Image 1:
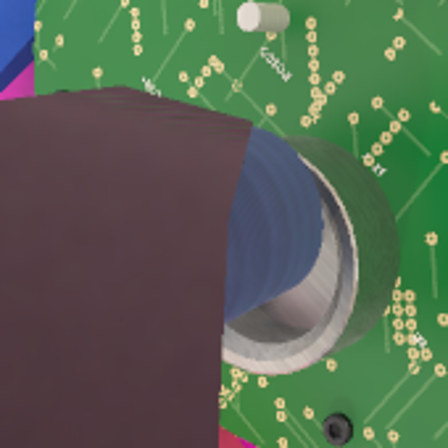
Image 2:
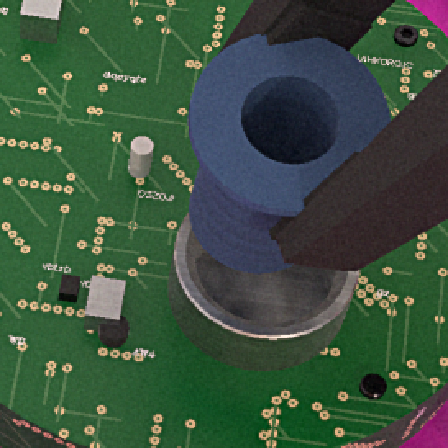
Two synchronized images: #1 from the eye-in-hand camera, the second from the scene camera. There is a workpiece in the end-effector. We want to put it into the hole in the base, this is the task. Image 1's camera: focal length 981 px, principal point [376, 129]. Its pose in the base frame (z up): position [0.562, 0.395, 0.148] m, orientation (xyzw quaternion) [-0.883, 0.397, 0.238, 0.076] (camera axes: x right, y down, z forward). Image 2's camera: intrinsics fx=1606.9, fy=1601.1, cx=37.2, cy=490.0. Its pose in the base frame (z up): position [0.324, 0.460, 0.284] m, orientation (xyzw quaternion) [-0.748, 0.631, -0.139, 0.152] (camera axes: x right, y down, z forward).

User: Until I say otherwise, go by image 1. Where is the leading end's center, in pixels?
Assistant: [251, 211]

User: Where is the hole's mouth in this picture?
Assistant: [254, 258]

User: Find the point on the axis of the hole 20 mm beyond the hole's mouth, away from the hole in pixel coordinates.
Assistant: [161, 285]

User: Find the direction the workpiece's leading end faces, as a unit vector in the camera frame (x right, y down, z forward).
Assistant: [0.51, -0.17, 0.84]

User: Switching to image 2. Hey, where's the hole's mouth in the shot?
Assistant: [267, 256]

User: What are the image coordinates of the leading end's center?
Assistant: [255, 212]

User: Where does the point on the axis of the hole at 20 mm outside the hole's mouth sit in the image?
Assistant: [284, 194]

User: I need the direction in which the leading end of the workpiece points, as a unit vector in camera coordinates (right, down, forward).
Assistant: [-0.04, 0.29, 0.96]

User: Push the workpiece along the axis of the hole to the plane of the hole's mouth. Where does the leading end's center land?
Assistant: [252, 222]

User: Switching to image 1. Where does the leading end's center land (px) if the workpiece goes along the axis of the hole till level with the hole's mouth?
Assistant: [264, 208]

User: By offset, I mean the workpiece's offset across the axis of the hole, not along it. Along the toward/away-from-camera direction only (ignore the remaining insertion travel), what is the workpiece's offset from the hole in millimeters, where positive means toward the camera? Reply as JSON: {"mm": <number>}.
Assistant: {"mm": 4}

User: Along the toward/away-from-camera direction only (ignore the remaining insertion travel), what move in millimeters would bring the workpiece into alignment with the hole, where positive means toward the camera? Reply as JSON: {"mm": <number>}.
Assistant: {"mm": -4}

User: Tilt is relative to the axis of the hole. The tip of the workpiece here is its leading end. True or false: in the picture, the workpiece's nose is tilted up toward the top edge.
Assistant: True

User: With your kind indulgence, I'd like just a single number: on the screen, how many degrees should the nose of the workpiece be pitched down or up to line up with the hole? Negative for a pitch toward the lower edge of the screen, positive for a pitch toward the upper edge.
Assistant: -6°

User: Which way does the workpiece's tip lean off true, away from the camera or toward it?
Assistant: Toward

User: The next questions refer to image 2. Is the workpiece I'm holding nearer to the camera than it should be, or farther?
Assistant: It's farther than it should be.

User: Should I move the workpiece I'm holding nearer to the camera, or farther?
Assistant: I should move it nearer.
